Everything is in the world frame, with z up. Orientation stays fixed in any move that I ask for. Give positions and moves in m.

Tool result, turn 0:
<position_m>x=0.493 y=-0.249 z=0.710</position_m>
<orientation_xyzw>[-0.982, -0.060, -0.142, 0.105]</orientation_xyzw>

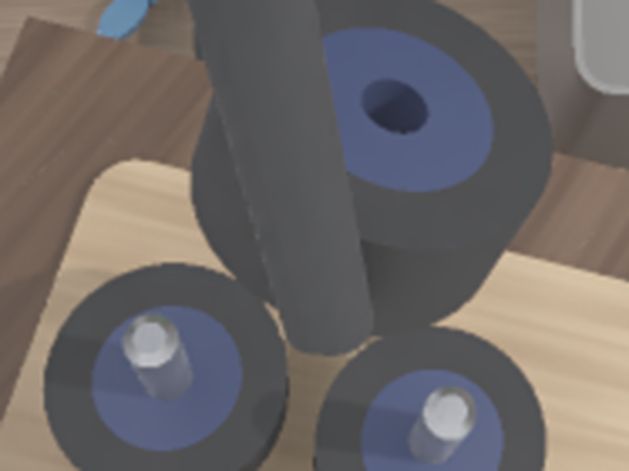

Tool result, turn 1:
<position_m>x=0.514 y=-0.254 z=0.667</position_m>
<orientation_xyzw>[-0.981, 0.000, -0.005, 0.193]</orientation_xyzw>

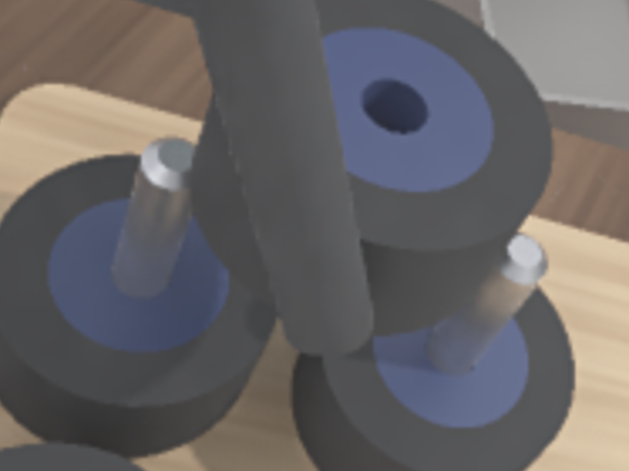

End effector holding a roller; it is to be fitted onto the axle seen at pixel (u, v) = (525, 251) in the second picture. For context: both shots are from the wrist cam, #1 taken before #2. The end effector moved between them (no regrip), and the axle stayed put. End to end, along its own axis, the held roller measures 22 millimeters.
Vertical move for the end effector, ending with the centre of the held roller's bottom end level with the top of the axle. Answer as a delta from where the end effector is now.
x=0.000 y=0.000 z=-0.001
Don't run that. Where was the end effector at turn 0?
x=0.493 y=-0.249 z=0.710
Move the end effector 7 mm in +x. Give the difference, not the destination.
x=0.007 y=0.000 z=0.000
